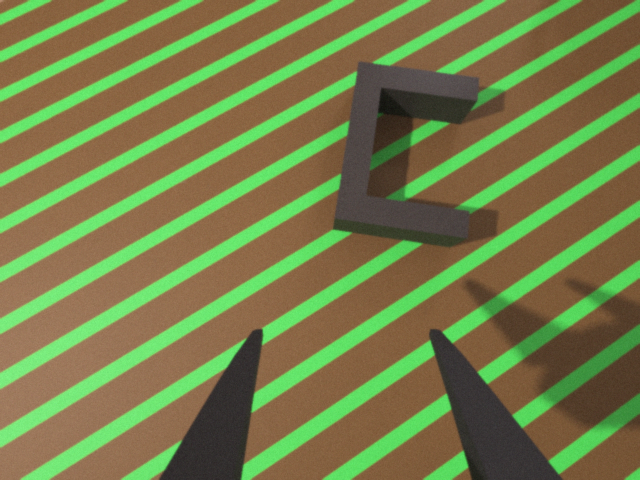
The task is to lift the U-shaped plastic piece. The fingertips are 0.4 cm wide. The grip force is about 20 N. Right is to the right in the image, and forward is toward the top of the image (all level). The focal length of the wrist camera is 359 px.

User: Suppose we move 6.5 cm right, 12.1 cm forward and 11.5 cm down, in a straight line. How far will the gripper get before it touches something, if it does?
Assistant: About 13.4 cm

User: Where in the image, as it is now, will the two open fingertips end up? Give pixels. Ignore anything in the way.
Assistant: [377, 161] and [459, 161]

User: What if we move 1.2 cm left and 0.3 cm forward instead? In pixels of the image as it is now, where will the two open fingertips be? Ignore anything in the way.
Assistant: [230, 324] and [396, 324]

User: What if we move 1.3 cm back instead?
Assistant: [261, 368] and [431, 368]

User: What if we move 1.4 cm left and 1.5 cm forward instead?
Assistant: [229, 293] and [391, 293]

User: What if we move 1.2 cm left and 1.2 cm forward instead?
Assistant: [231, 298] and [395, 298]
